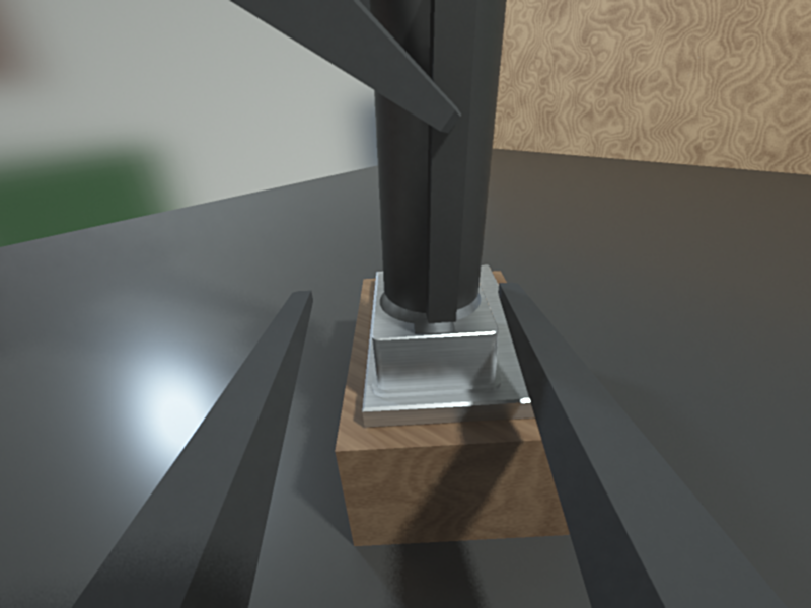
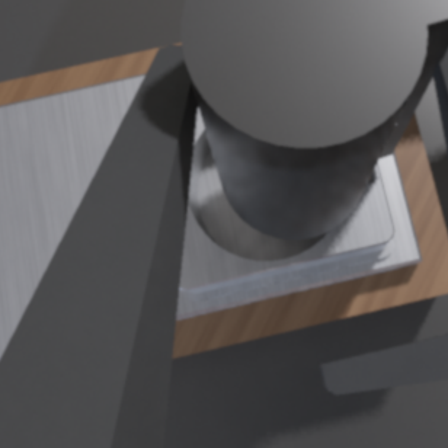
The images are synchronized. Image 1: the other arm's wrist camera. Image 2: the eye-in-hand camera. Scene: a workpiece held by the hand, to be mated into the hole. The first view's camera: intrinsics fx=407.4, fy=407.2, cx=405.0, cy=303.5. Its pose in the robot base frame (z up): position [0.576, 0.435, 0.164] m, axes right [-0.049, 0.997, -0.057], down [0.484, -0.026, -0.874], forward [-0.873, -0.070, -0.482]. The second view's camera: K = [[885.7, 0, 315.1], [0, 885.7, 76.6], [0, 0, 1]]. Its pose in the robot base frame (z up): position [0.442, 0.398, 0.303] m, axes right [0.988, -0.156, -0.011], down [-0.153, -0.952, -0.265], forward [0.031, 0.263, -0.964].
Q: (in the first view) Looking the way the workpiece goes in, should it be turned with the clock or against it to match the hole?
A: With it

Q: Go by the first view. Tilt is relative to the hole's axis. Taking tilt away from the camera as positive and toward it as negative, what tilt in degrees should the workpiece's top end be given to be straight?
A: +3°

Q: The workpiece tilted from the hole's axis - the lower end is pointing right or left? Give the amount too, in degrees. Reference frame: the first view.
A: Left, 3 deg

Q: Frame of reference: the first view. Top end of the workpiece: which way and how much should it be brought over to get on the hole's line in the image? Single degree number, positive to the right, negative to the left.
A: -3°

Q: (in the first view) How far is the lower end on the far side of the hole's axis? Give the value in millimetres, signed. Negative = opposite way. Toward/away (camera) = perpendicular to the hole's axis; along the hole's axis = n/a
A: -6.9

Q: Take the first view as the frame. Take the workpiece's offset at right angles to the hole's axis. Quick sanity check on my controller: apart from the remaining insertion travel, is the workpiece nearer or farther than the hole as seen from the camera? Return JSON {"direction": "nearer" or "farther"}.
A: {"direction": "nearer"}
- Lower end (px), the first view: [431, 287]
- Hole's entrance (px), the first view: [429, 297]
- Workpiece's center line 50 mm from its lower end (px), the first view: [434, 145]
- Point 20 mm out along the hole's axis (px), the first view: [428, 250]
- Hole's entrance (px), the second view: [267, 178]
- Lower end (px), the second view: [293, 165]
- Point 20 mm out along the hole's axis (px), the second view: [261, 164]
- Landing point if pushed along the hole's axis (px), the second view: [294, 171]
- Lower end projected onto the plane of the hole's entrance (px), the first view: [431, 306]

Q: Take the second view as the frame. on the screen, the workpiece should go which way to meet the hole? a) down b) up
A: a

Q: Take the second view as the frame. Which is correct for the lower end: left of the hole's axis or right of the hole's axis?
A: Right

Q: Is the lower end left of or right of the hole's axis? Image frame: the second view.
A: Right
